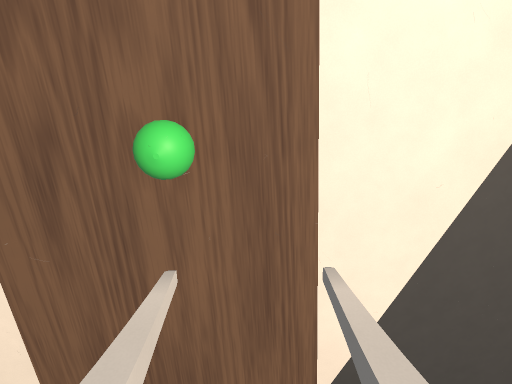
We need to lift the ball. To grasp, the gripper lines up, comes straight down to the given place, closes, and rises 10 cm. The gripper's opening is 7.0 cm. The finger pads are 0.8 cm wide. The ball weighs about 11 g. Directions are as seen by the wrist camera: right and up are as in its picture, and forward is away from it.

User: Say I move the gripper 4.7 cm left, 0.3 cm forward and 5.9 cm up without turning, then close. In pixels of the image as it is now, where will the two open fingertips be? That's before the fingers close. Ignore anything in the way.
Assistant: (82, 153) and (226, 151)

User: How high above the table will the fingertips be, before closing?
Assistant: 3.7 cm

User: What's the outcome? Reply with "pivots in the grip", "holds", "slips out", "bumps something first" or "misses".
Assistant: misses

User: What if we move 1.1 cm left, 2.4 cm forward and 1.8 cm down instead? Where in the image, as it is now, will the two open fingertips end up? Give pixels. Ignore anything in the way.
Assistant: (169, 295) and (294, 292)

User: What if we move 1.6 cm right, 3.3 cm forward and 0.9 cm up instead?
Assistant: (218, 245) and (336, 243)

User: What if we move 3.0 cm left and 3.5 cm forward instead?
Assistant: (142, 259) and (259, 256)

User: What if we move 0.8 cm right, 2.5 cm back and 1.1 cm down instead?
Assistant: (180, 322) and (356, 317)
